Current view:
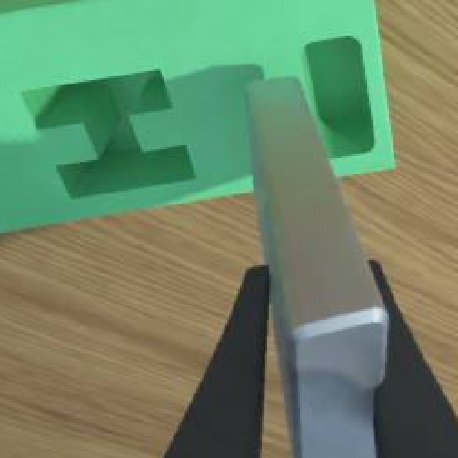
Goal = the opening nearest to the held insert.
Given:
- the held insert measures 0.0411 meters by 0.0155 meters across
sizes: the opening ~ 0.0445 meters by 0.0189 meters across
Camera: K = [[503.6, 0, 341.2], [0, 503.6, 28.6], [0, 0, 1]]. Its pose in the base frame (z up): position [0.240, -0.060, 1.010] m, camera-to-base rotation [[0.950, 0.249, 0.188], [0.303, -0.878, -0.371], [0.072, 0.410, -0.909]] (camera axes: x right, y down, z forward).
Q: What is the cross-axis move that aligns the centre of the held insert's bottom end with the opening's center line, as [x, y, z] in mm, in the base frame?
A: [18.0, 8.9, 0.0]
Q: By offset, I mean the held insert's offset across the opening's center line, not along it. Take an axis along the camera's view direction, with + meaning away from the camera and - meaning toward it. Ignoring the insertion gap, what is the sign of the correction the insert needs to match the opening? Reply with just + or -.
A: -
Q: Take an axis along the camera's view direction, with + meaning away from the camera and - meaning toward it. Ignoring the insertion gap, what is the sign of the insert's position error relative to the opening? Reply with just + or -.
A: +
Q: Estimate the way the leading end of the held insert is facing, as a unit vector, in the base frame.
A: [-0.17, -0.07, -0.98]
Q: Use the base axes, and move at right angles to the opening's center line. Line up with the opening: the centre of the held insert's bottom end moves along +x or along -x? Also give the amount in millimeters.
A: +x, 18 mm
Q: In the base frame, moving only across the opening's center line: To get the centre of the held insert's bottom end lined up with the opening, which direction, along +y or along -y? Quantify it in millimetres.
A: +y, 9 mm
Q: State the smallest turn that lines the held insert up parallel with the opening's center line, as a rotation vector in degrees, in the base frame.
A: [4, -10, 0]
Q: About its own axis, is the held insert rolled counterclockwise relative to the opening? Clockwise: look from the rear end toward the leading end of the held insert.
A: no
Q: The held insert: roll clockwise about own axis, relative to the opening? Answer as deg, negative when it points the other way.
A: 8.4
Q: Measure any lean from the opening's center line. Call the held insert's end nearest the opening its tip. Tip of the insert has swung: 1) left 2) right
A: 1
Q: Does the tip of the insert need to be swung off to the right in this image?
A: Yes.
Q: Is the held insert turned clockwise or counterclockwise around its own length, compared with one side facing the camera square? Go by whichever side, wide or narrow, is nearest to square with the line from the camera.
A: clockwise
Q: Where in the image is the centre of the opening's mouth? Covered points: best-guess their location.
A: (339, 101)
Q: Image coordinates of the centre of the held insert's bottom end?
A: (275, 137)
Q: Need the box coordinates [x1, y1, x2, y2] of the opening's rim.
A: [298, 34, 376, 160]
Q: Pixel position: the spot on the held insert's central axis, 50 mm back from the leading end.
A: (308, 276)
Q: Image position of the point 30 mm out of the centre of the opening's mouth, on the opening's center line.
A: (347, 161)
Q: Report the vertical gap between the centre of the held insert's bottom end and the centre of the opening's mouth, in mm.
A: 14 mm
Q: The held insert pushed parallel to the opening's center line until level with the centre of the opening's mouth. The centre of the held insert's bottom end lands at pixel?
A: (277, 111)
